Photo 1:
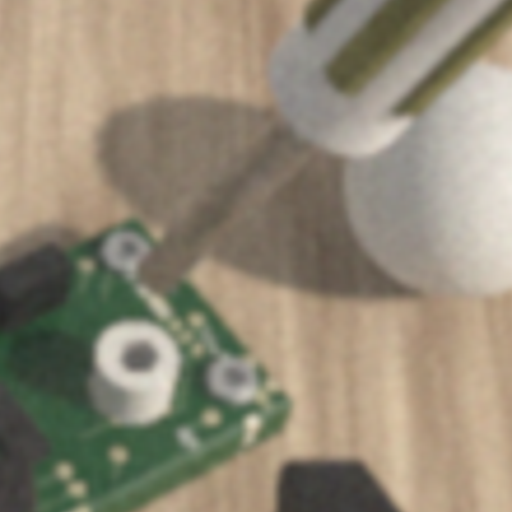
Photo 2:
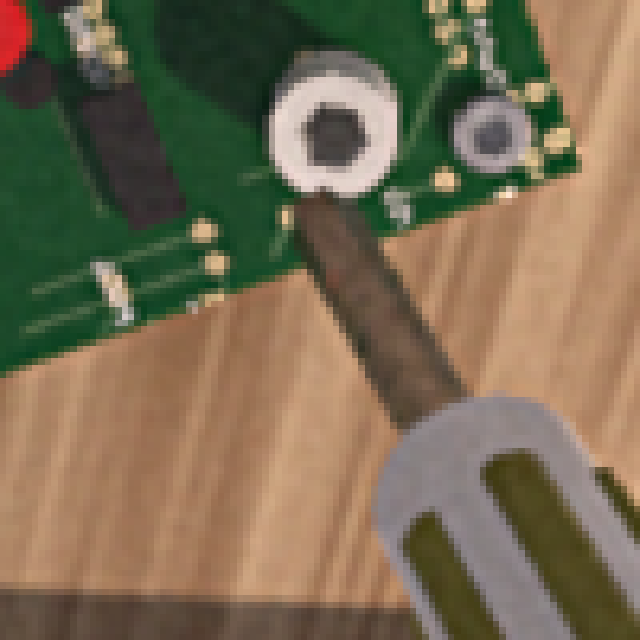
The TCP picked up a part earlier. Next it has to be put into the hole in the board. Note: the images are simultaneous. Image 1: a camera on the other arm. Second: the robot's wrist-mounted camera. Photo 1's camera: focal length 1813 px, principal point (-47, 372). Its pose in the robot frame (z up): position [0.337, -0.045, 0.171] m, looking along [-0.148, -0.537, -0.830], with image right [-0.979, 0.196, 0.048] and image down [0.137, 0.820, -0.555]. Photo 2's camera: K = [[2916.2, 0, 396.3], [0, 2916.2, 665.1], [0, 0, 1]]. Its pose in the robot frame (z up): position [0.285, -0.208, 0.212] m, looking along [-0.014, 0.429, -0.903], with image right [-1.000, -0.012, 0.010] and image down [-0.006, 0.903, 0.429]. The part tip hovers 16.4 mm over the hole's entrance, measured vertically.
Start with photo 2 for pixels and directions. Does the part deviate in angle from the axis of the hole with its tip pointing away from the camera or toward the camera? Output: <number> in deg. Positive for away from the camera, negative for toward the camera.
-10.1
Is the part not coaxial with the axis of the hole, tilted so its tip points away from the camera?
no
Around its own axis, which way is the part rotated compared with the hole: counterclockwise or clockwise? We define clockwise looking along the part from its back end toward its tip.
clockwise
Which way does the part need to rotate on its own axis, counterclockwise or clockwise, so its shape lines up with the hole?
counterclockwise
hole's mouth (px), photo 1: (137, 355)
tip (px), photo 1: (154, 277)
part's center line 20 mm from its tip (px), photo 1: (247, 181)
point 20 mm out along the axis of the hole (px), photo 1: (163, 246)
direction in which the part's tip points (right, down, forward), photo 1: [-0.35, 0.42, 0.84]
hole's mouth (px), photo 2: (333, 137)
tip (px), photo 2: (320, 217)
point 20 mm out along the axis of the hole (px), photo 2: (330, 217)
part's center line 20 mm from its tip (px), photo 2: (404, 361)
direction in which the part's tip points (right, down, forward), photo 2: [-0.28, -0.57, 0.77]
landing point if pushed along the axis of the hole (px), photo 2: (323, 152)
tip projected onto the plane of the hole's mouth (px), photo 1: (134, 365)
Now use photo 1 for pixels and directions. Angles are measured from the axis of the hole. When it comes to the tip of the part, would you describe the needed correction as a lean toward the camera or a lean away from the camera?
Toward
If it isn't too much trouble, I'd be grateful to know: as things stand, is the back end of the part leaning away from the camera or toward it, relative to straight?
Toward
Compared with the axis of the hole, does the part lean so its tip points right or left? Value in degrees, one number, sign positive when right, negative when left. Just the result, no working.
-18.9
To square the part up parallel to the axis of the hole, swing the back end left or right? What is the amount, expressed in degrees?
left, 18.9°
